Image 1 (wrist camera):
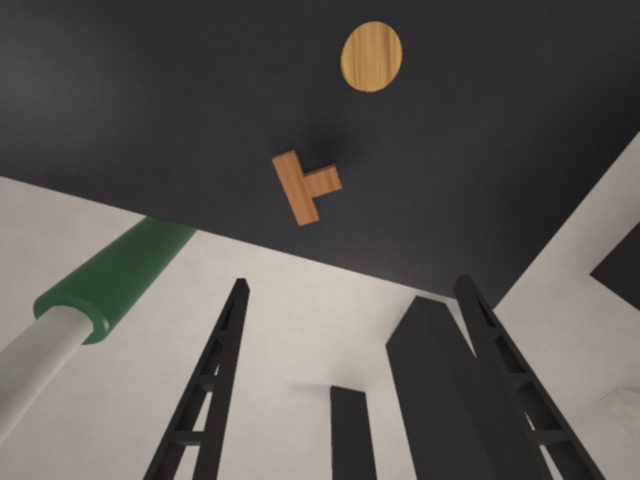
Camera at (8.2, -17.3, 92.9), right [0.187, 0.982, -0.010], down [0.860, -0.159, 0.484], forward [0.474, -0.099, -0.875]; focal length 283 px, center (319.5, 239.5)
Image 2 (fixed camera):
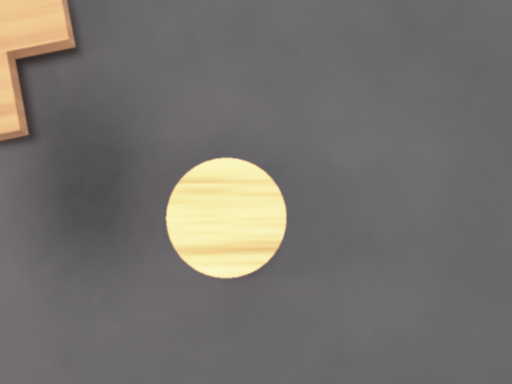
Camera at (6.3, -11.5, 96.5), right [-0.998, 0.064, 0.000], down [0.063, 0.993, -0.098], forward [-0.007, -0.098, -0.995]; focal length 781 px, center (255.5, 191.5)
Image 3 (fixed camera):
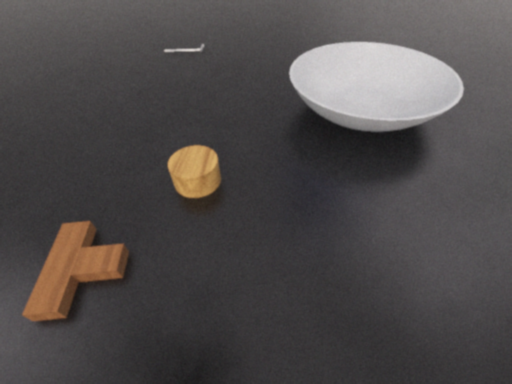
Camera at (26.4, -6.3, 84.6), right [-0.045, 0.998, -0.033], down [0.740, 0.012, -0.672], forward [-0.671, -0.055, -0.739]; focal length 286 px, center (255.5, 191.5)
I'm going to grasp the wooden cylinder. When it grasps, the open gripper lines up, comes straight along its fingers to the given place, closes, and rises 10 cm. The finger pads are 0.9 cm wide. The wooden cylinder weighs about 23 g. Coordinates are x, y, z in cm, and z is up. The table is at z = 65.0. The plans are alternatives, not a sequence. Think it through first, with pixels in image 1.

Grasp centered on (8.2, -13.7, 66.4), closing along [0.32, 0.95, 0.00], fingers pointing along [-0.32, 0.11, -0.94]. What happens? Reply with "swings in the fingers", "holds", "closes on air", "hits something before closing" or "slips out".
Open fingertips: (315, 65) and (418, 82)
Their height above the table: 1.4 cm
Way in: clear.
The fingers overlap it by 1.3 cm from their tips.
Width at the pads: 4.2 cm
Once gripped, the pads press on it about 15° from head-on.
Weight: about 23 g
Center of mass: (369, 59)
The pads can hold that.
Answer: holds

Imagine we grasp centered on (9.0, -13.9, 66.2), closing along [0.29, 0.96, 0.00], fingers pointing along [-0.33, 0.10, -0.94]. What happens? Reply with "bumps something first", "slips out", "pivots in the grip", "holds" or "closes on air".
Open fingertips: (314, 80) and (416, 92)
Their height above the table: 1.2 cm
Way in: clear.
The fingers overlap it by 1.3 cm from their tips.
They meet a corner or a slope.
That's too steep for friction to hold.
Answer: slips out
